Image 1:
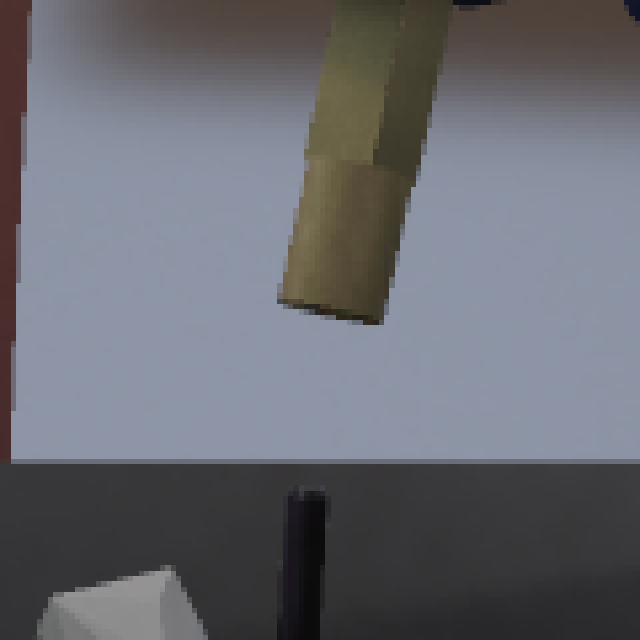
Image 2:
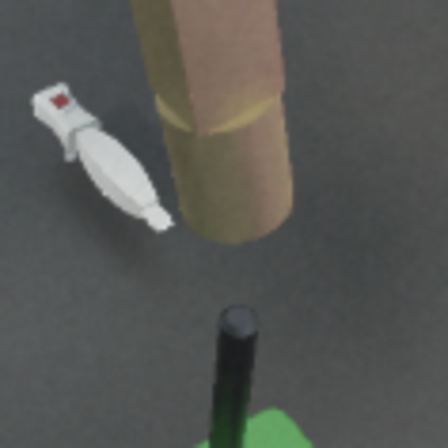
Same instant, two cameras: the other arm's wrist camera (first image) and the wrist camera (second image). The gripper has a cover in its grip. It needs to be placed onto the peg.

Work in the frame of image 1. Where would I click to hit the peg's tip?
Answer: [307, 488]
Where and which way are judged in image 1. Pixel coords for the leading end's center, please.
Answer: [329, 314]
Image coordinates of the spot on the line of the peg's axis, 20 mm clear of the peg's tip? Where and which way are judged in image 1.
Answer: [316, 321]
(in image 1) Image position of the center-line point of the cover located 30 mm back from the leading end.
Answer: [380, 73]
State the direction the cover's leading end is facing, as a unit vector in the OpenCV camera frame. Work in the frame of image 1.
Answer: [-0.21, 0.98, 0.05]
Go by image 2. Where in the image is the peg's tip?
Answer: [239, 316]
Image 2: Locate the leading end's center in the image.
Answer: [237, 202]
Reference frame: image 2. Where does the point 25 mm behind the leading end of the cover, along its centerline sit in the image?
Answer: [207, 33]
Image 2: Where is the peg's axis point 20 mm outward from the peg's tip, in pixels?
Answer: [250, 209]
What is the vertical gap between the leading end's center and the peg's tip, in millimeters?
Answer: 21.0 mm
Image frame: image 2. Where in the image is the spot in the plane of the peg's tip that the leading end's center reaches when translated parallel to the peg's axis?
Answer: [227, 314]
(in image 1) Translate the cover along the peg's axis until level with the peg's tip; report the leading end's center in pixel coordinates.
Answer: [319, 488]
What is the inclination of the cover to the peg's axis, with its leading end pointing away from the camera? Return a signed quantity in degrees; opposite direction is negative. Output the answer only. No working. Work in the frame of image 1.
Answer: -5
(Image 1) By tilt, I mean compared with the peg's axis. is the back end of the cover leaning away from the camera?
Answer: yes
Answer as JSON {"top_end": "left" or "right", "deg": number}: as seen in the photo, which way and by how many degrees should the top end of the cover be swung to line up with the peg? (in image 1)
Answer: {"top_end": "left", "deg": 9}
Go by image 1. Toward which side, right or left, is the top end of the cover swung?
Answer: right
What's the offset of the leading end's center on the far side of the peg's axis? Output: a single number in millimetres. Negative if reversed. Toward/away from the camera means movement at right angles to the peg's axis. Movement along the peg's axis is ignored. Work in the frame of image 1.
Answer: 0.5
